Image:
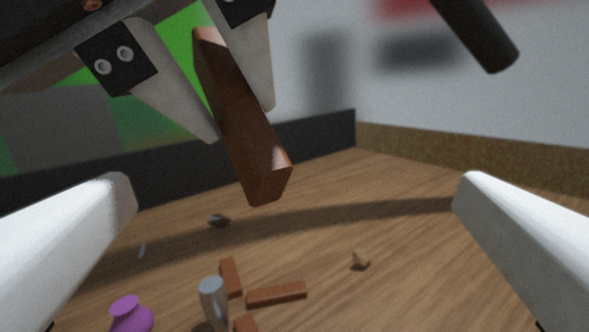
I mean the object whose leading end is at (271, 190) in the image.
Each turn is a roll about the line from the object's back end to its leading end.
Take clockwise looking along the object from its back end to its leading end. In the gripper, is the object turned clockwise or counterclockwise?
Counterclockwise
